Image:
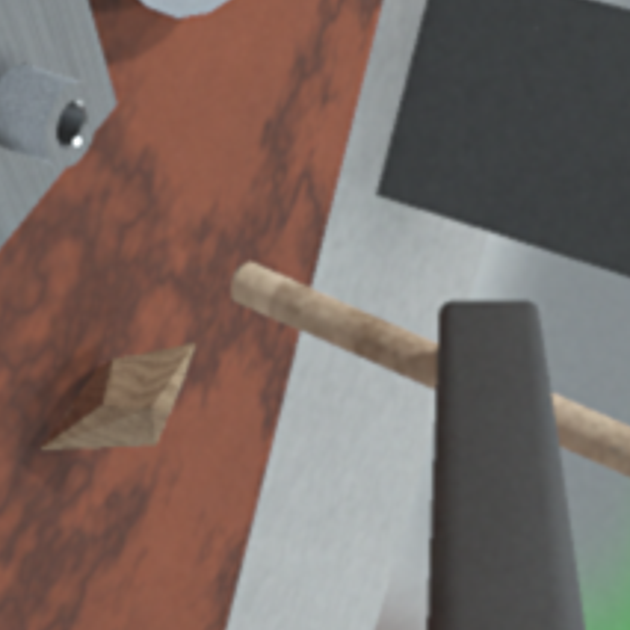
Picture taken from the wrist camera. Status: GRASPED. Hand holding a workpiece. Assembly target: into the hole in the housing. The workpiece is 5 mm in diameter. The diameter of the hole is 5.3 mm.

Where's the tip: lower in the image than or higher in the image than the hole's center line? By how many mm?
10.7 mm lower
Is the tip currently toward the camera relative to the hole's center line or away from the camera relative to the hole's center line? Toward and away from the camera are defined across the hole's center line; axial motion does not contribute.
away
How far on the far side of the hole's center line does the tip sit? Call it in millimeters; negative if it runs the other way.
+9.1
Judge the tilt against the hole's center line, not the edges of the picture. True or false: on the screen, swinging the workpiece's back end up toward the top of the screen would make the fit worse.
False
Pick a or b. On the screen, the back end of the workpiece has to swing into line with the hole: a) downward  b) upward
b
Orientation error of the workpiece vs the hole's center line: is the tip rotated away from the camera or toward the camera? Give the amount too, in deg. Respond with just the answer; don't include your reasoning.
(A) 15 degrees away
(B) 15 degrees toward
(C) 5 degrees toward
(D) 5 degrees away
D
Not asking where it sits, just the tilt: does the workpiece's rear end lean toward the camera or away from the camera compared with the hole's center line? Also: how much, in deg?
5 degrees toward
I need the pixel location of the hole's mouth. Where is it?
(71, 125)
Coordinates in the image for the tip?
(238, 279)
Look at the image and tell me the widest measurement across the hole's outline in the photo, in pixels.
46
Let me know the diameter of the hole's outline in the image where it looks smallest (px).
25
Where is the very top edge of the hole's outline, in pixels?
(78, 103)
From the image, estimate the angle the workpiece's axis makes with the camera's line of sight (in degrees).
63
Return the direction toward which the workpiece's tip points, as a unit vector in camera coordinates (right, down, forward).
[-0.87, -0.39, 0.29]
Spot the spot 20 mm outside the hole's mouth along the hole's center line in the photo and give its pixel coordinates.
(226, 176)
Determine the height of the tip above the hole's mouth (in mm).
21.4
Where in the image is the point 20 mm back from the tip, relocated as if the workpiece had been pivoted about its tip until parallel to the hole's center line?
(392, 333)
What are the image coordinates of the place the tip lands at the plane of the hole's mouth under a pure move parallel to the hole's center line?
(83, 225)
